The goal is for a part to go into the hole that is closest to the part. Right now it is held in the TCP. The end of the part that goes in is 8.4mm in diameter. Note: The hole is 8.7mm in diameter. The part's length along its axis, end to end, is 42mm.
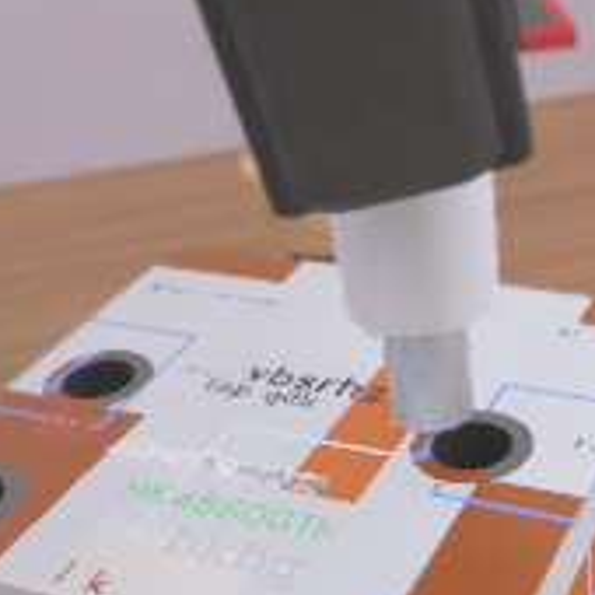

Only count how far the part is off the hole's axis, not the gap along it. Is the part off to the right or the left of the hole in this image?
The left

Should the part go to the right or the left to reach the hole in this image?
The right

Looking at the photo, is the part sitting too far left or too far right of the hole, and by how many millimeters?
Too far left, 3.6 mm
